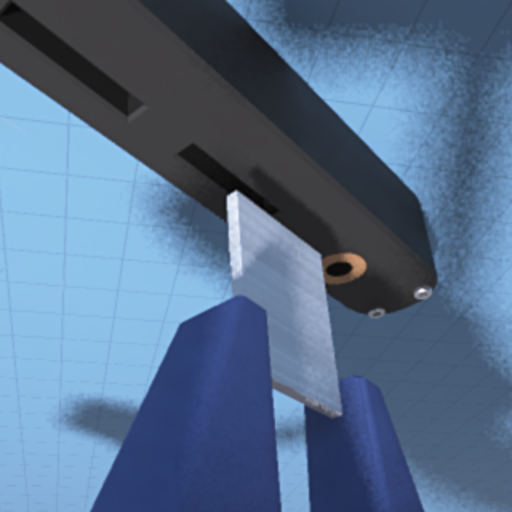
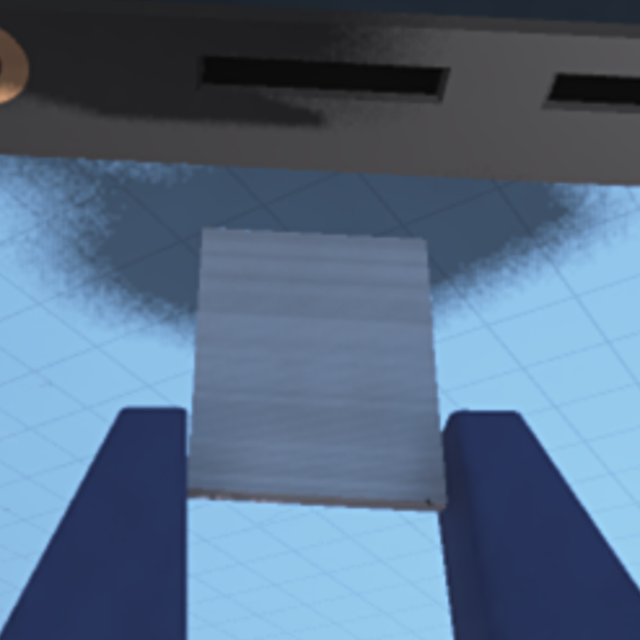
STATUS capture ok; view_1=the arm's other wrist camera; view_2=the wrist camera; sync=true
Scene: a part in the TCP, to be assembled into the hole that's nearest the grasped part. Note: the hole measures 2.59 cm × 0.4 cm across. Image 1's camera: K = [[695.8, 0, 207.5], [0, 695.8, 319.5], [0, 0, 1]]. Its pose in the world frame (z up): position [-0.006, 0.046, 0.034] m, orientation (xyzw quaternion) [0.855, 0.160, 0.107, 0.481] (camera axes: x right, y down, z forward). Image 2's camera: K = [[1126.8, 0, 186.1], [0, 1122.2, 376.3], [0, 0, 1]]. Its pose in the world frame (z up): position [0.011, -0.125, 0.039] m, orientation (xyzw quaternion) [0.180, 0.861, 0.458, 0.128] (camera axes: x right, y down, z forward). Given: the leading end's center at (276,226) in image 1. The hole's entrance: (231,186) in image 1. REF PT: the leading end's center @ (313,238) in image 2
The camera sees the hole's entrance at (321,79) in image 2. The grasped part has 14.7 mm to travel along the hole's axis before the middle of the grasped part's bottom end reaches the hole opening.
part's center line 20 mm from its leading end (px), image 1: (286,325)
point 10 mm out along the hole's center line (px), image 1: (234,228)
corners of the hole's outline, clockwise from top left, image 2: (203,59), (444,71), (436,99), (202,88)
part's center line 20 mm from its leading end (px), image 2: (314,393)
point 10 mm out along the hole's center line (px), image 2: (322,146)
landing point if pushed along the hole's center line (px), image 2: (312,141)
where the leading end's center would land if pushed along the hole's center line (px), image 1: (269,163)

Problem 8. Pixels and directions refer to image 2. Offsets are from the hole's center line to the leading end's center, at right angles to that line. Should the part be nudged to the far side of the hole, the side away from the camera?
No

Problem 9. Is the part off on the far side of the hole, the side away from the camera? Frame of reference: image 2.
Yes

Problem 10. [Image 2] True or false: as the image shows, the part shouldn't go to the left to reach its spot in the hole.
True

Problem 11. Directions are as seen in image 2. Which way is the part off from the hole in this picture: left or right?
left

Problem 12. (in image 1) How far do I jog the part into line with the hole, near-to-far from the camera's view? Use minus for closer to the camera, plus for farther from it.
+5 mm

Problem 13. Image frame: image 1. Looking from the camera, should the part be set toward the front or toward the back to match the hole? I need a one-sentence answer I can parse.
It should be set toward the back.
